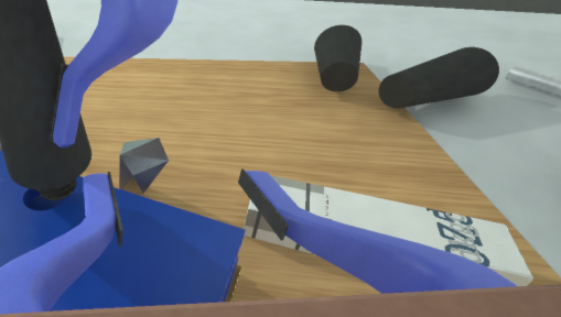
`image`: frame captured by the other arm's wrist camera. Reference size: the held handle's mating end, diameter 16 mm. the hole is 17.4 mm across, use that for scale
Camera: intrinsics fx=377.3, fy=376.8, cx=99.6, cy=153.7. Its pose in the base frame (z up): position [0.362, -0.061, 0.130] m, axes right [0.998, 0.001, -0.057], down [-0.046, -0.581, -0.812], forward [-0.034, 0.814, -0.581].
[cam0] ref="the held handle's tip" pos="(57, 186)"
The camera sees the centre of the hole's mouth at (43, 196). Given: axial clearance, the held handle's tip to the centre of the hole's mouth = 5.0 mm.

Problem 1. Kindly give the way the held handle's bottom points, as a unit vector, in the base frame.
[0.07, 0.10, -0.99]
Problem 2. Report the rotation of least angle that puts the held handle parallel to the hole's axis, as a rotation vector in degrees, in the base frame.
[-6, 4, 0]
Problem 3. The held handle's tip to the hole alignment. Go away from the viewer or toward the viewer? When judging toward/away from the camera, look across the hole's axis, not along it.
away
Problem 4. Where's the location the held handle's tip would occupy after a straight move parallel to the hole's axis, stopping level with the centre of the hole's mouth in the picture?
(59, 196)
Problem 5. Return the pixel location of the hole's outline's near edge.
(46, 210)
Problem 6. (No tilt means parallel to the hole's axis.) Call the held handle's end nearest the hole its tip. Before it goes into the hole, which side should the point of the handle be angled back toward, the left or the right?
It should be angled back toward the left.
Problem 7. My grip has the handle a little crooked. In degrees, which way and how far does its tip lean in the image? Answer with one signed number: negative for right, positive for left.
-5°
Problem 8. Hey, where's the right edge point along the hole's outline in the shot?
(64, 192)
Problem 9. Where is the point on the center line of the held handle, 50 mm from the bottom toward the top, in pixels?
(27, 79)
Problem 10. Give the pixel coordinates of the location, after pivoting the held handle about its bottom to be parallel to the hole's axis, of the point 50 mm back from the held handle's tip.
(39, 71)
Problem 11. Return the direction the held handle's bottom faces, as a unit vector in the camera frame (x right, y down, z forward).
[0.12, 0.74, 0.66]
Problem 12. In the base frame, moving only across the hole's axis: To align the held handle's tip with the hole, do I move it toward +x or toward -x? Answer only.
-x
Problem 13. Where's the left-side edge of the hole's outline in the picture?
(22, 200)
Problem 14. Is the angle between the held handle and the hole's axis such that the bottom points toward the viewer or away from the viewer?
away
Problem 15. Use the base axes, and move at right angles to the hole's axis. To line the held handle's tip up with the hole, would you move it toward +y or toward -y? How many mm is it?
+y, 0.4 mm
